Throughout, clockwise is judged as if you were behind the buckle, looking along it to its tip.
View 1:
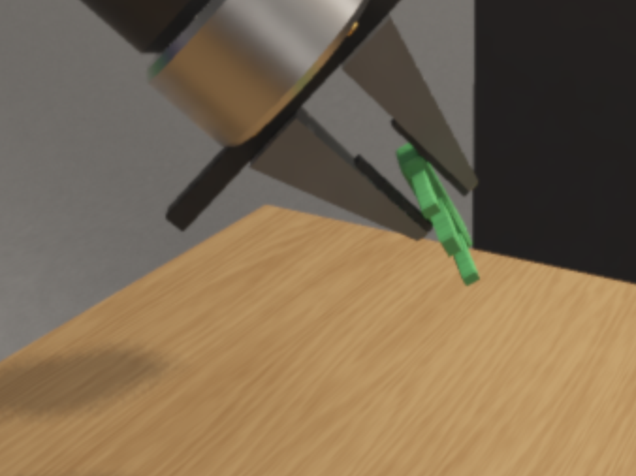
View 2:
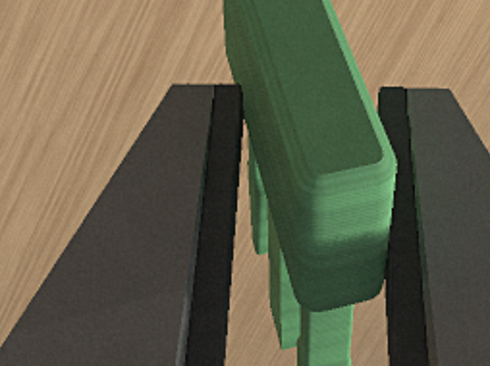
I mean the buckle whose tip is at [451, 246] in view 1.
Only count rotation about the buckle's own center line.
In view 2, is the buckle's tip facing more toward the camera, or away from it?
Away

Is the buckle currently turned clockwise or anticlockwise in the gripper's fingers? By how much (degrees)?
Anticlockwise, 16 degrees
